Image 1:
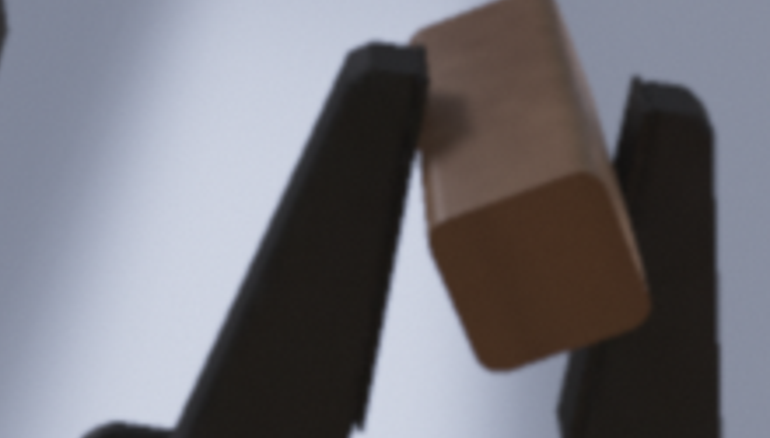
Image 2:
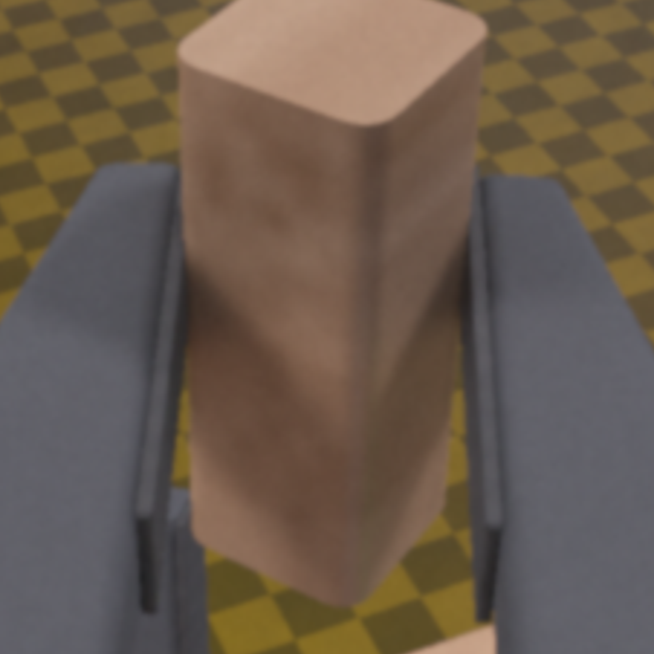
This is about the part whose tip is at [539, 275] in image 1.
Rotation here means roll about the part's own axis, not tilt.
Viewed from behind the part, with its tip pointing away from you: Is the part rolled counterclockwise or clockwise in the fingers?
Clockwise
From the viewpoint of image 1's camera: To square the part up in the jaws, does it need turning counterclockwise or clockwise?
Clockwise
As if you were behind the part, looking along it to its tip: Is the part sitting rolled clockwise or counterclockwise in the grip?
Clockwise
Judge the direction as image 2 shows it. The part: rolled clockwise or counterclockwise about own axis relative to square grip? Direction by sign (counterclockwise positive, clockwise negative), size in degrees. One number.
-31
